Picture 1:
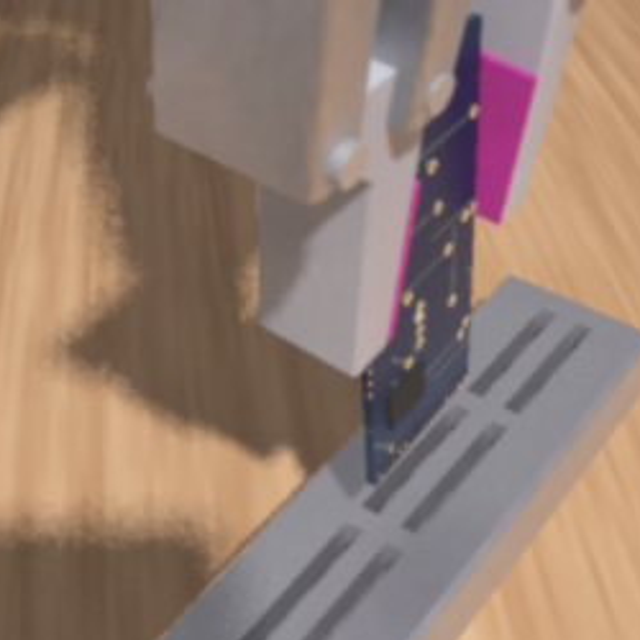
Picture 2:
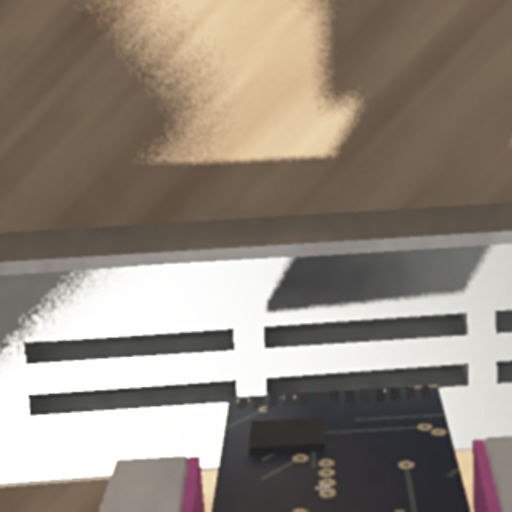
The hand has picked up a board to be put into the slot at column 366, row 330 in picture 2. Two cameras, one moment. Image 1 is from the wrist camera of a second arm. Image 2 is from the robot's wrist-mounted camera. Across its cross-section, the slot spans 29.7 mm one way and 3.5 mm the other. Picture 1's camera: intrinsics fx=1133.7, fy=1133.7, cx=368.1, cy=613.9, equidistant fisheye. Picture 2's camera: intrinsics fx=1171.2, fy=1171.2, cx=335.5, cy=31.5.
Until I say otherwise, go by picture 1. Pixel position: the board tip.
(419, 428)
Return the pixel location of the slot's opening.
(417, 456)
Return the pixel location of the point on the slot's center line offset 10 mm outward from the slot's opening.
(420, 414)
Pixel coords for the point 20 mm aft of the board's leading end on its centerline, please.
(419, 335)
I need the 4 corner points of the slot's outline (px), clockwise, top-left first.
(454, 403), (470, 410), (378, 515), (360, 506)
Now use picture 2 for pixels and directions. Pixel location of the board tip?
(333, 395)
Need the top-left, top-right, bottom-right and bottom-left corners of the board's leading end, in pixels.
(228, 396), (437, 384), (438, 395), (229, 407)
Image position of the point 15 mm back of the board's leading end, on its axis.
(336, 449)
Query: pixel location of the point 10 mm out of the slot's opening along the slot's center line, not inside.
(373, 358)
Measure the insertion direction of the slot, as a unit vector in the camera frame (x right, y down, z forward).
[-0.08, -0.12, 0.99]
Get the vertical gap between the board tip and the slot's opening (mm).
13
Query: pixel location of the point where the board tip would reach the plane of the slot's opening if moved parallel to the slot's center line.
(326, 356)
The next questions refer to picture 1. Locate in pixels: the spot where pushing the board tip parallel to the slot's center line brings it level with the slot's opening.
(416, 485)
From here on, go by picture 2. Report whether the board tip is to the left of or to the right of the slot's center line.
Left
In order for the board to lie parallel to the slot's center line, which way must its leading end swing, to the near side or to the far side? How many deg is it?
1 degree to the near side
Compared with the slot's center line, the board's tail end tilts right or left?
Left
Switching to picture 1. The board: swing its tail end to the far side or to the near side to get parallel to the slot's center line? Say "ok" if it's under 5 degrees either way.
ok
